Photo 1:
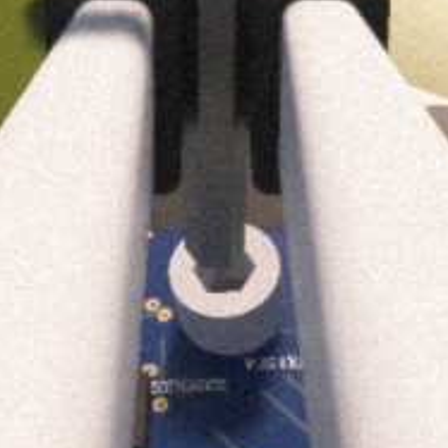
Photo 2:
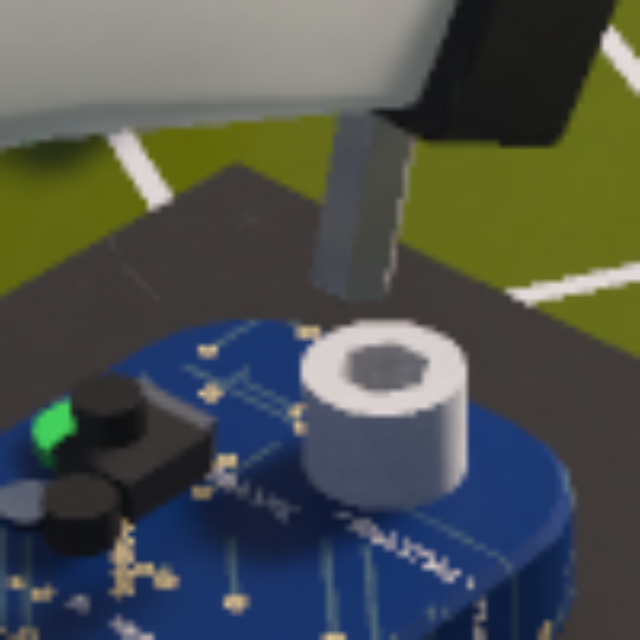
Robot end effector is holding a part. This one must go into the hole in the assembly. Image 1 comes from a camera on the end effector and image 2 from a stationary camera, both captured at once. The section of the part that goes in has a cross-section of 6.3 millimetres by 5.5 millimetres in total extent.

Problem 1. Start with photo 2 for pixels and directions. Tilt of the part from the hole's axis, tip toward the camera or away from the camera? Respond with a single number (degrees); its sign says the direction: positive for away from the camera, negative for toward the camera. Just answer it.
-1.5
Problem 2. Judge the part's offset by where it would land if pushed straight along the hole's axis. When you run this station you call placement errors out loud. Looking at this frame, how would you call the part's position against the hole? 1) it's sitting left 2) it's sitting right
1
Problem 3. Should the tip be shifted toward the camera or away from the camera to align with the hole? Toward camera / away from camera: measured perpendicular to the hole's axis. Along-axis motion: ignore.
away
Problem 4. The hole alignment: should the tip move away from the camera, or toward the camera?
away
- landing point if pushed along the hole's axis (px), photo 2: [353, 387]
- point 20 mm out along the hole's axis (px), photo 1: [203, 163]
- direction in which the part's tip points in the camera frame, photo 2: [-0.22, 0.74, 0.64]
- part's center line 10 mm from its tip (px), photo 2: [370, 164]
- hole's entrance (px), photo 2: [383, 368]
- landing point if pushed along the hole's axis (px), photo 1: [223, 294]
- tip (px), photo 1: [214, 250]
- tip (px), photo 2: [350, 283]
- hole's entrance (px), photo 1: [224, 268]
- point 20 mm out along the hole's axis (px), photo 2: [378, 134]
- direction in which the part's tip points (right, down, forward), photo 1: [0.00, 0.75, 0.67]
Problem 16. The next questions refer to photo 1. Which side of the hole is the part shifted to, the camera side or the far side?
The camera side, 3.3 mm.
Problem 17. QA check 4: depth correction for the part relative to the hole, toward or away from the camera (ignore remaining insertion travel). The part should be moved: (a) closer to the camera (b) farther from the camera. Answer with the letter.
b
